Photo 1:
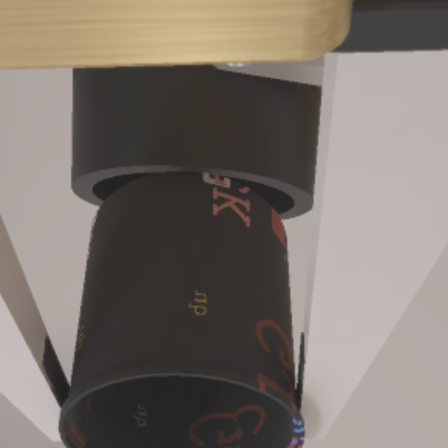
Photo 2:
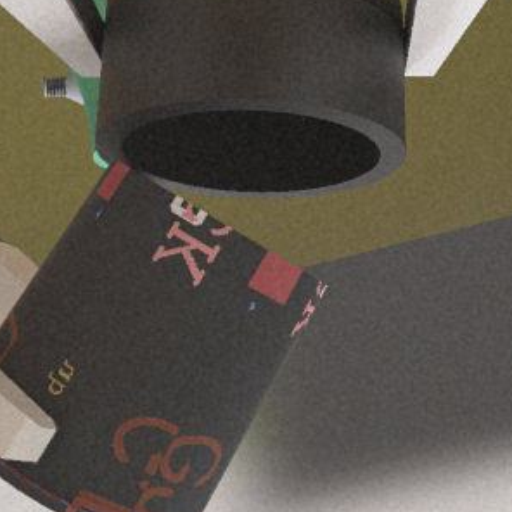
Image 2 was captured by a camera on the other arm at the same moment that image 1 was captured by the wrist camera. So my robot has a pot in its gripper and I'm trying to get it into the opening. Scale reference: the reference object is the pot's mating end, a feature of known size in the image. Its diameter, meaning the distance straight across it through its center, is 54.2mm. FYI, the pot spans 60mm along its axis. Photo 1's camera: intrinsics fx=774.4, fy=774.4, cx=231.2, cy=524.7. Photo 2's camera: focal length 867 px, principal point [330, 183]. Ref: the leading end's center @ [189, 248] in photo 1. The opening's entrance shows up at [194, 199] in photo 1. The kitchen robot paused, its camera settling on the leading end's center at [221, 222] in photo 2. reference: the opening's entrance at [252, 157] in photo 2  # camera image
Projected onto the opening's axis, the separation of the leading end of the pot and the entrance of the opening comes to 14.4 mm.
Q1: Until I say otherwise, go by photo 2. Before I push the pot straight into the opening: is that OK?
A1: No. Tilt the pot's tail end 29 deg to the right and 13 deg toward the viewer, pivoting on its leading end. Move the pot 0.0064 m to the right and 0.0035 m toward the viewer. Then push it straight in.
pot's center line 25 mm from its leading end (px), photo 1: [186, 323]
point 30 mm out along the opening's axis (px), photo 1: [189, 308]
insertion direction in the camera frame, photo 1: [0.05, -0.98, -0.18]
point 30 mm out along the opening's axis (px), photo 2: [249, 290]
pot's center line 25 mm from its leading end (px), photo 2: [161, 321]
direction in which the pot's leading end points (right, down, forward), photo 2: [0.51, -0.85, 0.11]
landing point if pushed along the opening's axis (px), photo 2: [223, 160]
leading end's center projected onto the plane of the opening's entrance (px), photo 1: [191, 193]

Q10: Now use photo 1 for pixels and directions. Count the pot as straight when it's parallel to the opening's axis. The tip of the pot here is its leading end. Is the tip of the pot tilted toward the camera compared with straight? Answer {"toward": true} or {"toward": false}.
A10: {"toward": false}

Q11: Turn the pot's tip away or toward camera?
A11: toward
